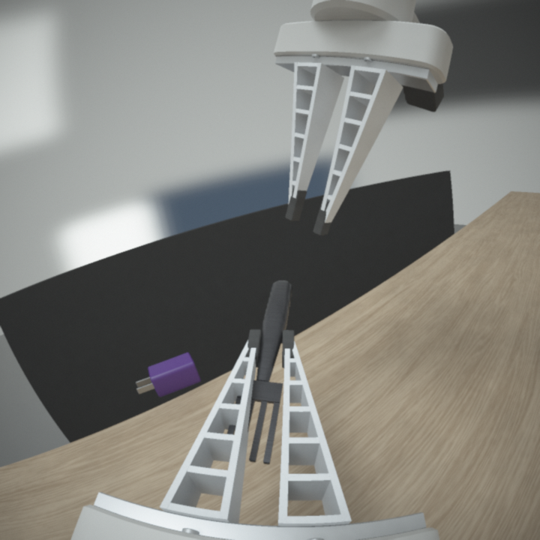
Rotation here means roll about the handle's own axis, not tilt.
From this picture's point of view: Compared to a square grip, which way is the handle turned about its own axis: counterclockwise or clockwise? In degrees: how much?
0 degrees
